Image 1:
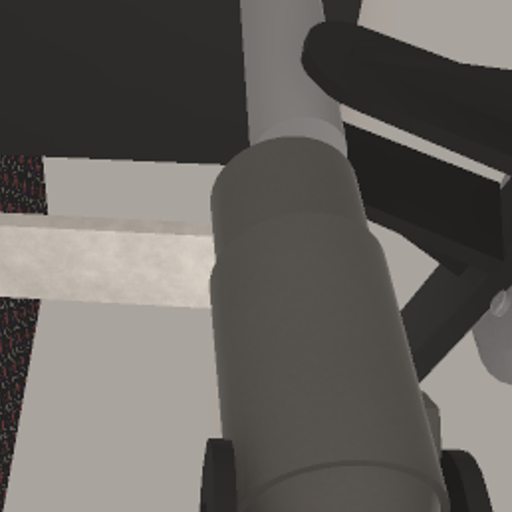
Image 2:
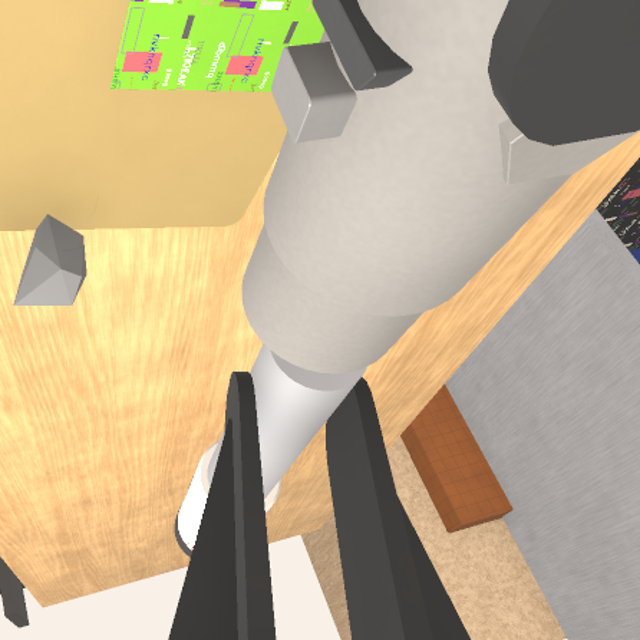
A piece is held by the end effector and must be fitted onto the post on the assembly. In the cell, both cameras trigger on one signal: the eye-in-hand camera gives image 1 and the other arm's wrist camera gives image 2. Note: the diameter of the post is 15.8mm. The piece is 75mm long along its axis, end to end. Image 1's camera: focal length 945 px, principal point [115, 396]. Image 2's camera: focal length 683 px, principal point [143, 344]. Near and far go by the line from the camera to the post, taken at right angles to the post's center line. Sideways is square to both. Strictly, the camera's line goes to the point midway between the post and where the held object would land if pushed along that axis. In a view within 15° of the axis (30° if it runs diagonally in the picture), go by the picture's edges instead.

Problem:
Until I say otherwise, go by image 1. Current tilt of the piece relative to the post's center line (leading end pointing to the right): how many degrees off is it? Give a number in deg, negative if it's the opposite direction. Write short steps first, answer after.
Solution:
Leading end at [282, 196]
50 mm back along its center line: [325, 447]
If it were straight, that would be at [307, 447]
The difference has a component of 18.0 px to the right
At about 7.98 px/mm, that's 18.0 / 7.98 = 2.3 mm
Its tail end leans asin(2.3 / 50) = 3° that way, so its leading end points to the left
Answer: -3
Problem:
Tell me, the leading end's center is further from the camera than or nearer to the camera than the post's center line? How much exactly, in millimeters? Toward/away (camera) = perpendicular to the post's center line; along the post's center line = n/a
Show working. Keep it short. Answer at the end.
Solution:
Image 1: leading end at [282, 196], post at [298, 158]
Image 2: leading end at [320, 300], post at [319, 344]
Let g be the gap along the axis, d the offset away from image 1's camera, and s the offset to the right in image 1
s ≈ -3.2 mm
In image 1 it looks 5.5 mm out along the axis: 0.6 g + 0.8 d + 0.01 s = 5.5
In image 2 it looks 5.6 mm out along the axis: 0.55 g - 0.73 d - 0.41 s = 5.6
Solving: g = 8.5 mm, d = 0.5 mm
Answer: further, 0.5 mm
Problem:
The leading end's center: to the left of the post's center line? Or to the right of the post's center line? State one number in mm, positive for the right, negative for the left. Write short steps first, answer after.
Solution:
Leading end at [282, 196], post at [298, 158]
Gap along the axis ≈ 8.6 mm
Pushed straight on, it lands at [279, 163]
Its miss has a component of 19.8 px to the left
Scale that way ≈ 6.14 px/mm
Offset = 19.8 / 6.14 = 3.2 mm
Answer: -3.2
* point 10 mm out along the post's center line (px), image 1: [303, 196]
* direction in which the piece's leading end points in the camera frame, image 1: [0.00, -0.77, 0.63]
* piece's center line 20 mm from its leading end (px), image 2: [372, 217]
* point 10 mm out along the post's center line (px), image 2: [339, 311]
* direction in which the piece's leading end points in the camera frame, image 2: [-0.07, 0.43, 0.90]
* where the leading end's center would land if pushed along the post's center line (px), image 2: [305, 329]
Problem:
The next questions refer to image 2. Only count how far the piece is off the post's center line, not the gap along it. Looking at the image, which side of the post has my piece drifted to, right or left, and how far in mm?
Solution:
Left, 3.0 mm
